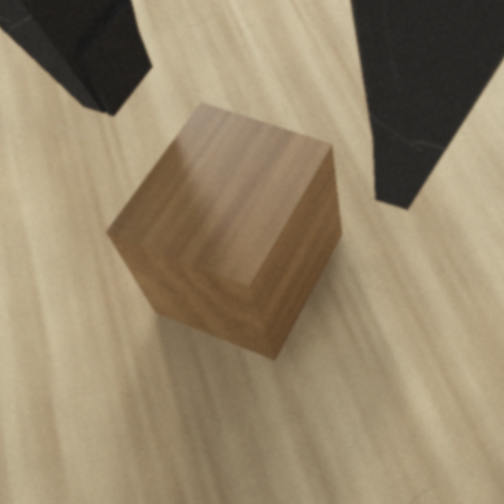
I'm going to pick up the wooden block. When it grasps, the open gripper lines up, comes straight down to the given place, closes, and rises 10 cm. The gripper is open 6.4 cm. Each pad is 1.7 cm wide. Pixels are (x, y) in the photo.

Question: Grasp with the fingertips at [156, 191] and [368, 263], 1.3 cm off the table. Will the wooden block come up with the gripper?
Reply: Yes.
